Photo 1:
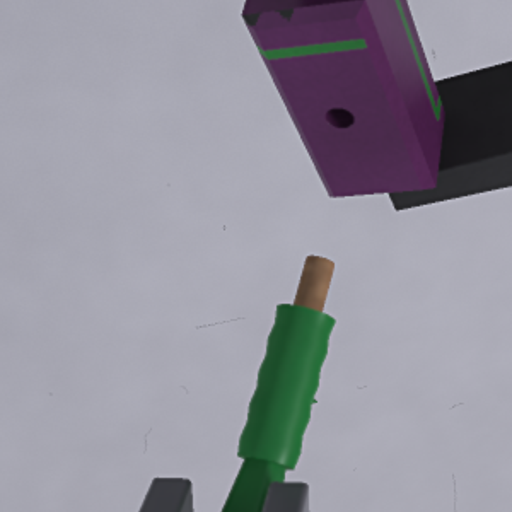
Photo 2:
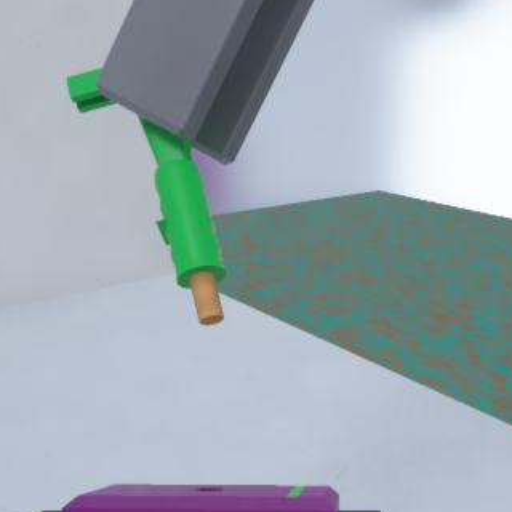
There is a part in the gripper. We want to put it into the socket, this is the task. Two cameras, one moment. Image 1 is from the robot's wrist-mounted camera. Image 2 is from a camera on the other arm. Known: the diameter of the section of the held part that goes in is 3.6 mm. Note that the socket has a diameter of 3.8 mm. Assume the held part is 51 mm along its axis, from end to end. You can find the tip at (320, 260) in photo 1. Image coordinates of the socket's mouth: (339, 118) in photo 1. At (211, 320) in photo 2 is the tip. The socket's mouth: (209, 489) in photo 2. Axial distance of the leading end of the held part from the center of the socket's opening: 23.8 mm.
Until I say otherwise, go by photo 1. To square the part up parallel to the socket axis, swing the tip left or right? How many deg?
4 degrees left
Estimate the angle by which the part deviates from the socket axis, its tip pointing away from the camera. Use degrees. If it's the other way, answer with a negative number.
-20
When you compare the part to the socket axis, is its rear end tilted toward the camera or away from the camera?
Away
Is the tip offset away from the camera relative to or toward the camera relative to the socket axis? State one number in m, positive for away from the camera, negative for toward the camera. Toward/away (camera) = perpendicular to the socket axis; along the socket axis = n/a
-0.0007
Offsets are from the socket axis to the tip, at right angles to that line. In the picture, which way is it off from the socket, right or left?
right
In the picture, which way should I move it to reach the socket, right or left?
left
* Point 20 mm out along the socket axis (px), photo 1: (316, 237)
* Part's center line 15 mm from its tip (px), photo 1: (287, 381)
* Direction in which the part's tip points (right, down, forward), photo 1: [0.22, -0.92, 0.31]
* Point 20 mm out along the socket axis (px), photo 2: (212, 348)
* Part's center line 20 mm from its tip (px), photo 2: (182, 198)
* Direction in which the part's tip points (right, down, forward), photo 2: [0.27, 0.92, -0.27]
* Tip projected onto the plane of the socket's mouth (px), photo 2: (209, 490)
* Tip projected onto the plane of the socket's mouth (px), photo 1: (348, 116)
